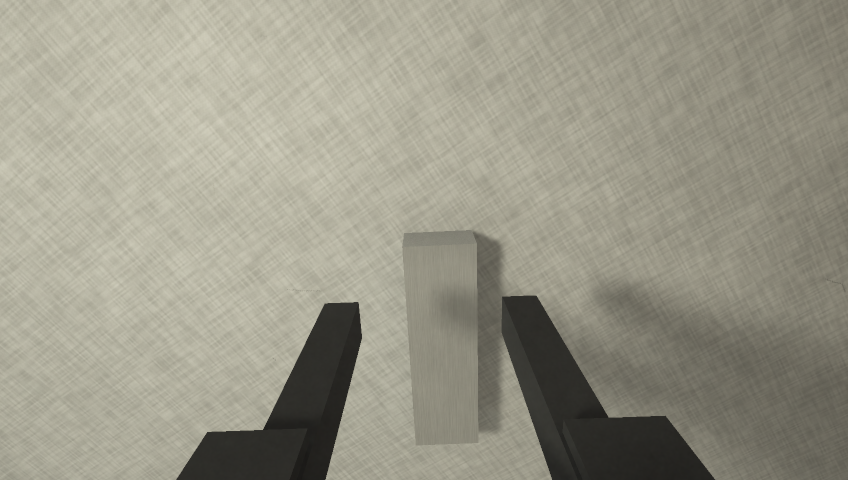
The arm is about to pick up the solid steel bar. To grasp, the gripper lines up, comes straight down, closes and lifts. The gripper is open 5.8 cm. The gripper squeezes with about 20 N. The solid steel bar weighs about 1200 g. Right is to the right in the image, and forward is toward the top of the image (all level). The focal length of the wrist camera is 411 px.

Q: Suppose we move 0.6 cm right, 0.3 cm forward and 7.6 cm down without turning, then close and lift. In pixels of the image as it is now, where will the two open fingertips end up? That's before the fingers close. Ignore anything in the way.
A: (389, 249) and (488, 245)

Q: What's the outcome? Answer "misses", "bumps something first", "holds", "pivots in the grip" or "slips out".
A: pivots in the grip

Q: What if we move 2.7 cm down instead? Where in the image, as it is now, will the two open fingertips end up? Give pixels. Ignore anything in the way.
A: (368, 290) and (490, 285)

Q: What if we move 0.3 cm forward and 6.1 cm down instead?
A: (376, 257) and (481, 253)

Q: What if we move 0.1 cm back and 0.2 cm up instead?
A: (360, 322) and (502, 316)

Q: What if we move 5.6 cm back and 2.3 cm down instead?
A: (372, 393) and (486, 389)

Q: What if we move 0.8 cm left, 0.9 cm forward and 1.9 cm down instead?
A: (348, 279) and (476, 274)

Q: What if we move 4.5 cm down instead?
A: (373, 275) and (485, 271)

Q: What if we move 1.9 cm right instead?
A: (407, 318) and (547, 313)

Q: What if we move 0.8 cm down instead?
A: (363, 309) and (498, 304)
